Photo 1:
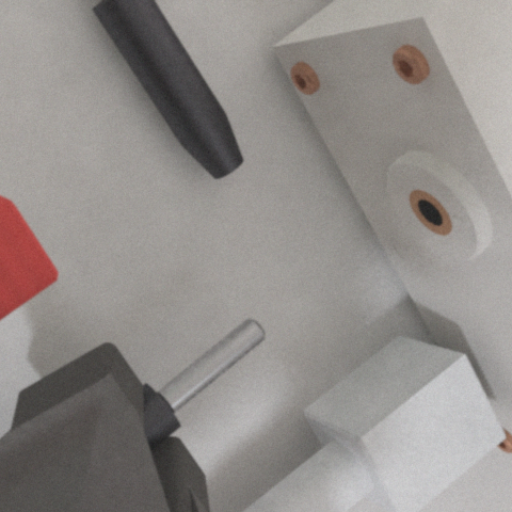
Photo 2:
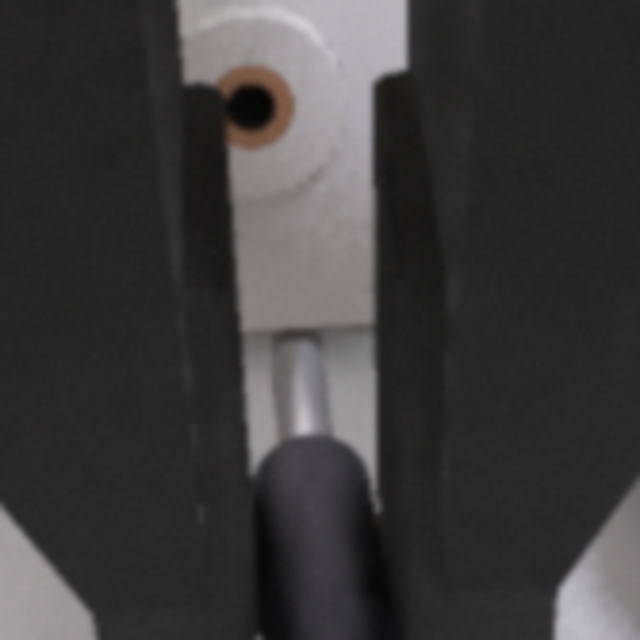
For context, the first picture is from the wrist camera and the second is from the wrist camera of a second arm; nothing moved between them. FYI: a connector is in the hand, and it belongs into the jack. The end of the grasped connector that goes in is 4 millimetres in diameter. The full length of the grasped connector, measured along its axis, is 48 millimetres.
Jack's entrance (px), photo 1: (430, 212)
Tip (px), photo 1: (258, 326)
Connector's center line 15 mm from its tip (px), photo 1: (179, 391)
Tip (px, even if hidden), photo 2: (296, 361)
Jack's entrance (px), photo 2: (251, 107)
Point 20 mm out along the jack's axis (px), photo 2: (254, 187)
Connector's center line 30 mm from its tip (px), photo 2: (323, 595)
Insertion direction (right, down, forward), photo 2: [-0.02, -0.20, 0.98]
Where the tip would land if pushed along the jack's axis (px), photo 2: (286, 232)
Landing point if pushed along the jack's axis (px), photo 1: (388, 221)
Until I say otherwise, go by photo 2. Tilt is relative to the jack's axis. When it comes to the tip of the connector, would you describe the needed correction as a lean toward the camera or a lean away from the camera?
Away
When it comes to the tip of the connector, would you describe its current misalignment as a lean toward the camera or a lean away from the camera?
Toward
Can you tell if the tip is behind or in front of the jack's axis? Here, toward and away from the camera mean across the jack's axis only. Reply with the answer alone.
Behind
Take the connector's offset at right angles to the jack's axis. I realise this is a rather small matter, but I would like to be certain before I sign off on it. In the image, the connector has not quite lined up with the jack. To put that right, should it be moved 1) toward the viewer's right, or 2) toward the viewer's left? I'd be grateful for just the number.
2
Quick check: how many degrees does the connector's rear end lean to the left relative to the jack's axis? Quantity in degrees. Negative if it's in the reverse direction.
-1
